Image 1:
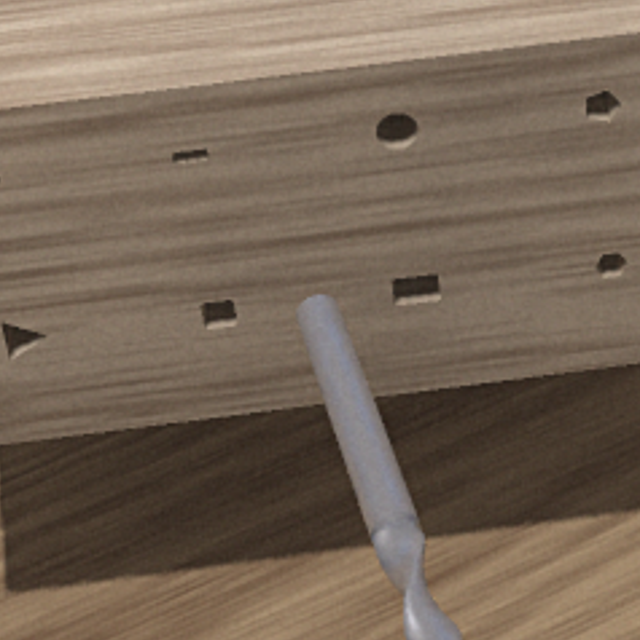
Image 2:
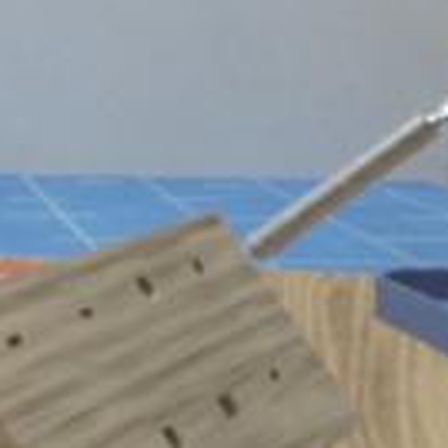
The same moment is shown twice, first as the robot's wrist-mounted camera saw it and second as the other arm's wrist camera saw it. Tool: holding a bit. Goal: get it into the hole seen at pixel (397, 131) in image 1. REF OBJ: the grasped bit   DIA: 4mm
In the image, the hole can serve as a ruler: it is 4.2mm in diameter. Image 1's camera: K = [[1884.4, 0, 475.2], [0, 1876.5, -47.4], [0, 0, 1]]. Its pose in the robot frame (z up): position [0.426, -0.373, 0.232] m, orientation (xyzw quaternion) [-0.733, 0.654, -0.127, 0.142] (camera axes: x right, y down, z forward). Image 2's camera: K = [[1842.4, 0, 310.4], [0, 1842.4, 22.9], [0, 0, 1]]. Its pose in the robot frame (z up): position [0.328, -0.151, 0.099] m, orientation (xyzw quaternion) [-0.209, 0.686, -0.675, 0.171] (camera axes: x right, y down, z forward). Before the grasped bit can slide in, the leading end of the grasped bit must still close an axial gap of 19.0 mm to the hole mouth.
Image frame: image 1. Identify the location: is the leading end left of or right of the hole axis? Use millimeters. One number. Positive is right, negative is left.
-9

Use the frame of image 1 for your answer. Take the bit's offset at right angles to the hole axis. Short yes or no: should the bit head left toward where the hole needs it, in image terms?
No

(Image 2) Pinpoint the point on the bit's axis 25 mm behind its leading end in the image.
(405, 141)

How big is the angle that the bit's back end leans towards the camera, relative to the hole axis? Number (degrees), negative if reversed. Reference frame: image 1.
-0.4

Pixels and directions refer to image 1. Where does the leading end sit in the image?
(316, 309)

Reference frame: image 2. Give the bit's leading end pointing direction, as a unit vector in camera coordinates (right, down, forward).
[-0.81, 0.59, 0.06]

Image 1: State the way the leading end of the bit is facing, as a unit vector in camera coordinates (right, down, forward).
[-0.29, -0.44, 0.85]

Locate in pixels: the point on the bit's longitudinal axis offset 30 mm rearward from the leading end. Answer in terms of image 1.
(399, 542)

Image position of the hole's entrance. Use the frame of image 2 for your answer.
(147, 288)

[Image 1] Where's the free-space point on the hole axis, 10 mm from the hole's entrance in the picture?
(403, 188)

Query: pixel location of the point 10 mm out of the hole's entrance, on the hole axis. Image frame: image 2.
(200, 246)

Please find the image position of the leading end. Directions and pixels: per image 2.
(251, 252)

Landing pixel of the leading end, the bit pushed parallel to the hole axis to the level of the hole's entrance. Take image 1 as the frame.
(312, 191)

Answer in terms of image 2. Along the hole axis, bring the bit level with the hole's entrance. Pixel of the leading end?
(146, 334)

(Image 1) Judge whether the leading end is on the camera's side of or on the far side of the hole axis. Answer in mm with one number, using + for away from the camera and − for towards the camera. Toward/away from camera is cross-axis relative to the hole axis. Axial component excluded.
6

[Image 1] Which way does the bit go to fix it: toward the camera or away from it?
Toward the camera, 6 mm.
